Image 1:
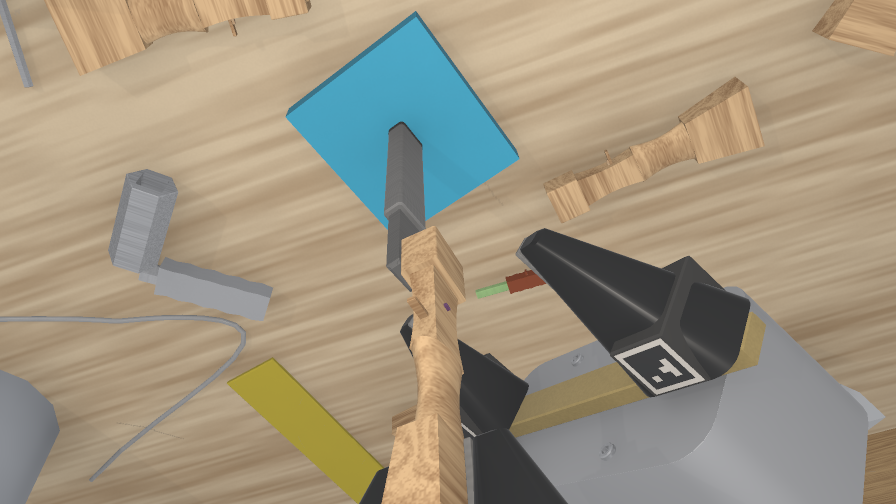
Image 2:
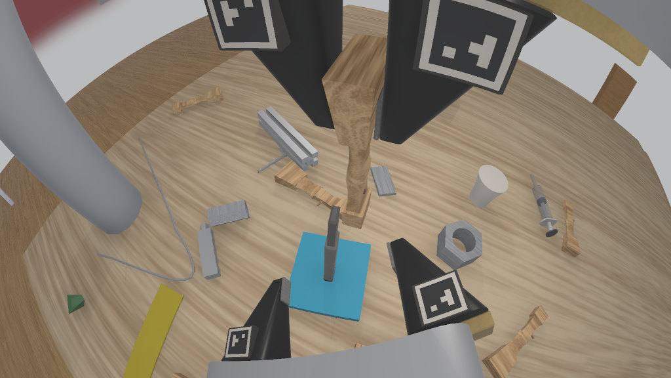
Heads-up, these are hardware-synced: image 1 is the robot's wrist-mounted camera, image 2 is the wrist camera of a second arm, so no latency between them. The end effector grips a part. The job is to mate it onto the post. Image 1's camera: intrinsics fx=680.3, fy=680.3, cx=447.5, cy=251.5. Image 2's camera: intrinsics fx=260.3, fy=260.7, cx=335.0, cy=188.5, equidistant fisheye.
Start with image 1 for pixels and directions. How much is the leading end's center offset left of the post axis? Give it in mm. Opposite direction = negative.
-7.3
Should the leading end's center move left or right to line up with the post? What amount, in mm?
Left, 7.3 mm
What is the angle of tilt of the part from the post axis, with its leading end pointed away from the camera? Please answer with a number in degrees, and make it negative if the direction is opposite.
-7
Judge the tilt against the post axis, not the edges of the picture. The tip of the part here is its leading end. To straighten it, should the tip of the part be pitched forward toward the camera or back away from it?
The tip should be pitched back away from the camera.
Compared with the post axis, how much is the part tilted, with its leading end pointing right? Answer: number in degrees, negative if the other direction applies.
0
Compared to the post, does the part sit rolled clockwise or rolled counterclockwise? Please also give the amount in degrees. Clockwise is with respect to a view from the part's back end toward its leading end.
Clockwise, 8°
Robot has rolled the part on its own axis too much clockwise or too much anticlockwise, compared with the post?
clockwise
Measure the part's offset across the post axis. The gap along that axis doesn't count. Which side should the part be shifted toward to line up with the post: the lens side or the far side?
the far side
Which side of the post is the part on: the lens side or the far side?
the lens side
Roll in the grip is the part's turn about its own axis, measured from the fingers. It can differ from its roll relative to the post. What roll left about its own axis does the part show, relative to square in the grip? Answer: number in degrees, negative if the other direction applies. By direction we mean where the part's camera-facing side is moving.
0
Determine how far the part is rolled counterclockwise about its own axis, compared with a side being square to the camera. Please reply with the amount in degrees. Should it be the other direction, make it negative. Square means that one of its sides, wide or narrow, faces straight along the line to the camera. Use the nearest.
26
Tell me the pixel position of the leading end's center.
[432, 253]
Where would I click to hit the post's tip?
[404, 277]
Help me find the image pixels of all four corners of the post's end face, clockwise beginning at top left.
[387, 268], [398, 261], [421, 286], [410, 293]
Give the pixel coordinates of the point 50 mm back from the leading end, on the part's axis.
[439, 413]
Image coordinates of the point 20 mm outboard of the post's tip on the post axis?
[404, 325]
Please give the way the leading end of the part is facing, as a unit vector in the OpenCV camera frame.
[-0.05, -0.62, 0.78]
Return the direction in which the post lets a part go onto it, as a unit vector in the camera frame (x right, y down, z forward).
[-0.05, -0.53, 0.85]
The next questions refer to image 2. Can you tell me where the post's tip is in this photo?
[334, 213]
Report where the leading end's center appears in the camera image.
[356, 213]
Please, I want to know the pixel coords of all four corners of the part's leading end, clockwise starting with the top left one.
[351, 197], [369, 202], [361, 229], [341, 224]
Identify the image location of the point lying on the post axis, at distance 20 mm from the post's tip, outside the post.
[336, 189]
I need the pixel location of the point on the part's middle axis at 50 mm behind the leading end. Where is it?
[360, 142]
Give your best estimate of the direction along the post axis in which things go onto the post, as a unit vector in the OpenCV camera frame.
[-0.05, 0.60, 0.80]
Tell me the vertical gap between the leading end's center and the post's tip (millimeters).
1.1 mm
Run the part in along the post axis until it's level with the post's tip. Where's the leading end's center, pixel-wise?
[355, 214]
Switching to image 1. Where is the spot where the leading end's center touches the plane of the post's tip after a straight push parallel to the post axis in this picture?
[432, 251]
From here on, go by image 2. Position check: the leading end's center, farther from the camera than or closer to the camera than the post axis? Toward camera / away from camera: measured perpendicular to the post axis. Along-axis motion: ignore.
Farther
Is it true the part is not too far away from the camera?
No
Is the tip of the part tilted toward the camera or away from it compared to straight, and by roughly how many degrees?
Away from the camera, 5°
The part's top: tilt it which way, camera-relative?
Away from the camera.
